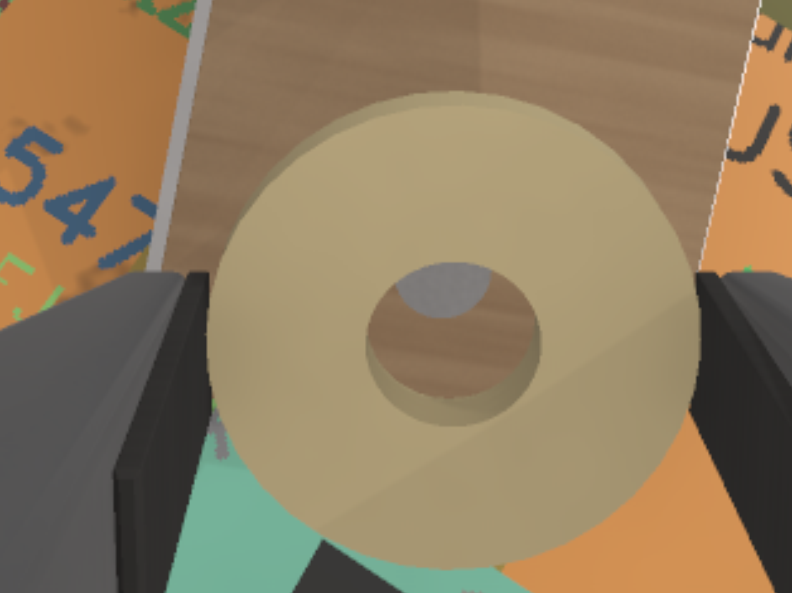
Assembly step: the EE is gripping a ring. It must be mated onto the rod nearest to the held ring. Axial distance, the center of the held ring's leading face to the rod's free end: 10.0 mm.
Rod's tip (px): (442, 270)
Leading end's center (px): (450, 320)
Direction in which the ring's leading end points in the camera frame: [0.00, -0.17, 0.98]
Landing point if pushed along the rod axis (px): (437, 278)

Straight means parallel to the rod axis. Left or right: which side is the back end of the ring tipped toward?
Left

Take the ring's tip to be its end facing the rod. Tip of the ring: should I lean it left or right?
Left.

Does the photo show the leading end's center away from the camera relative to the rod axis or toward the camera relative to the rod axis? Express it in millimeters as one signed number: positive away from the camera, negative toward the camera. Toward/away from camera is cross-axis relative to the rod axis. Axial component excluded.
0.5

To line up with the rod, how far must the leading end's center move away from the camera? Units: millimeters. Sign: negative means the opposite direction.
-0.5

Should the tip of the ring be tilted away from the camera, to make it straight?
Yes

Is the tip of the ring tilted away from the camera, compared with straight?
No
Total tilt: 5°
